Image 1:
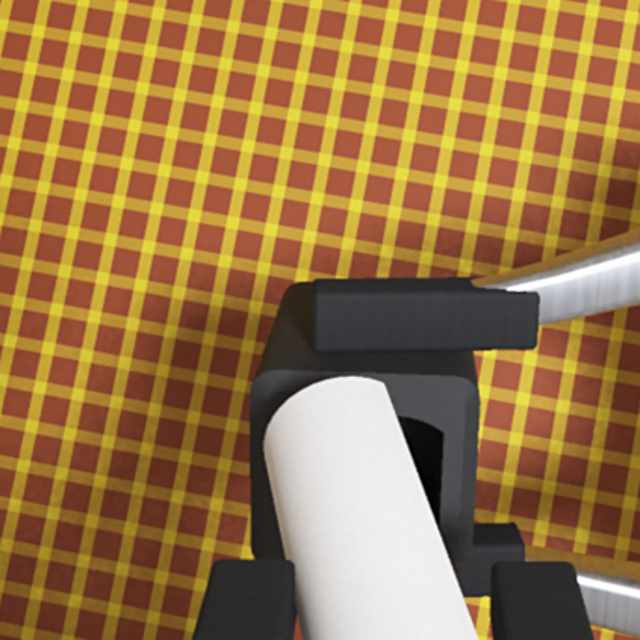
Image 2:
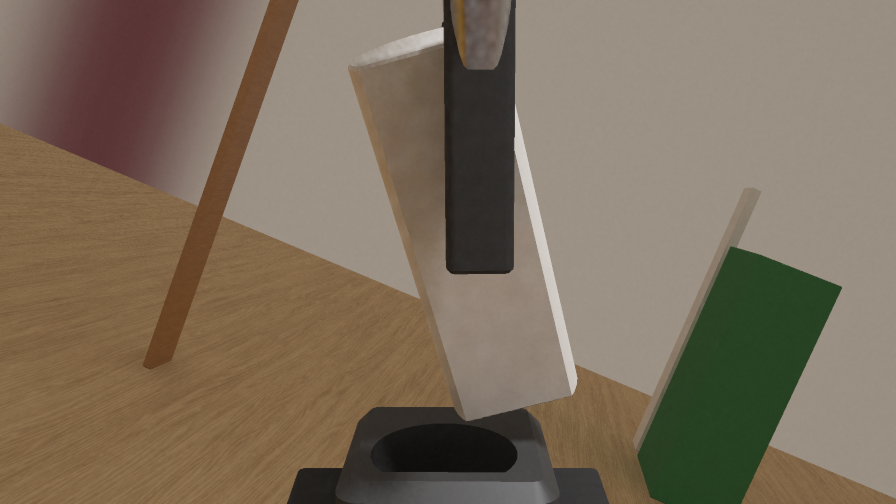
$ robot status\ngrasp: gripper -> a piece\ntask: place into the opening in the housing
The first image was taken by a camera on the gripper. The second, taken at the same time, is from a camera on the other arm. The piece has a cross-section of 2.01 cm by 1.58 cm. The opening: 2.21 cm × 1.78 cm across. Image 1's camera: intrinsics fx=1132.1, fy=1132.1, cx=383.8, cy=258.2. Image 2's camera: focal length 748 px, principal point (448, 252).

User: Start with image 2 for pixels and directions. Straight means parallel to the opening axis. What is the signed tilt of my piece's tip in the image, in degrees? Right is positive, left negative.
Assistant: 14.1°

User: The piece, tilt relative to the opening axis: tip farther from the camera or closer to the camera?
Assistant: Farther

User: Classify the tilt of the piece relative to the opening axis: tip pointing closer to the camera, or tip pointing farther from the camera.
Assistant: Farther

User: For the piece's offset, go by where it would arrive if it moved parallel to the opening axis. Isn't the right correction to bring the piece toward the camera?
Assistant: Yes

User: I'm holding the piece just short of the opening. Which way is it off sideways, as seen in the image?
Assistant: Right.

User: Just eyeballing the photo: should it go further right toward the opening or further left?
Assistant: It should go further left.
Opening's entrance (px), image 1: (393, 488)
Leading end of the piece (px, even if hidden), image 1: (339, 436)
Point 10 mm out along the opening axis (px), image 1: (392, 523)
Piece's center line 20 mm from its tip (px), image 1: (371, 545)
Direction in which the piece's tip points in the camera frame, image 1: [-0.22, -0.51, 0.83]
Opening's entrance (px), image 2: (444, 451)
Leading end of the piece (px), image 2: (514, 389)
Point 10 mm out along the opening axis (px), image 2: (444, 388)
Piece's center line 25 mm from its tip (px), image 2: (477, 250)
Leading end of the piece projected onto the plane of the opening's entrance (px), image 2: (514, 432)
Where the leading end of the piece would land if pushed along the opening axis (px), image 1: (342, 413)

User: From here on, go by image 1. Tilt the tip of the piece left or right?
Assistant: Right

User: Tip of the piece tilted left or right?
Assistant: Left
